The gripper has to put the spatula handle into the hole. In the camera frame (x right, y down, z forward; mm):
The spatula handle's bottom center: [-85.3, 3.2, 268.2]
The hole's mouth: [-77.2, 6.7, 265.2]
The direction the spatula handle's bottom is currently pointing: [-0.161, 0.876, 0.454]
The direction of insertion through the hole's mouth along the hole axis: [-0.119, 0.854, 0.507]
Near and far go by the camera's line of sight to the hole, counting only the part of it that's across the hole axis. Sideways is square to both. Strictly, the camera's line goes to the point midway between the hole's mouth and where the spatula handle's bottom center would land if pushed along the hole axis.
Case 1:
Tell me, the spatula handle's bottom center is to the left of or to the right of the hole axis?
left

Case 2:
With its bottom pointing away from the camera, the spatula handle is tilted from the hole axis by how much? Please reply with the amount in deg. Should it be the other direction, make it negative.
-2

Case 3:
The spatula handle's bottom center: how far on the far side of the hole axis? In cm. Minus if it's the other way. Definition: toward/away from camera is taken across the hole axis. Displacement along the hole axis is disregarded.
0.65

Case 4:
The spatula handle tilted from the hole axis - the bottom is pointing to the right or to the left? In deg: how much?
3 degrees left
